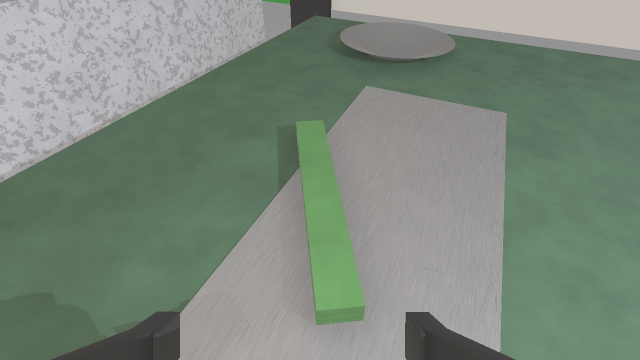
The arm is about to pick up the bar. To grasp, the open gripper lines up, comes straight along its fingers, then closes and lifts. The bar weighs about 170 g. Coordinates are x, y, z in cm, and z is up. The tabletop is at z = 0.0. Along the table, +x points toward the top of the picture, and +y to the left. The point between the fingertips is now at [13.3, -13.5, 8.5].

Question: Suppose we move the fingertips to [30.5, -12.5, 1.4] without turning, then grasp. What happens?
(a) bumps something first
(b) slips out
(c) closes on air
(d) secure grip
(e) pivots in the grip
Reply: d

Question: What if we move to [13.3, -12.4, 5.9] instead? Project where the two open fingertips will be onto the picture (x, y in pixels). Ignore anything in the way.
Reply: [171, 357] and [373, 357]

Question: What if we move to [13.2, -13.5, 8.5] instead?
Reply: [179, 337] and [405, 337]
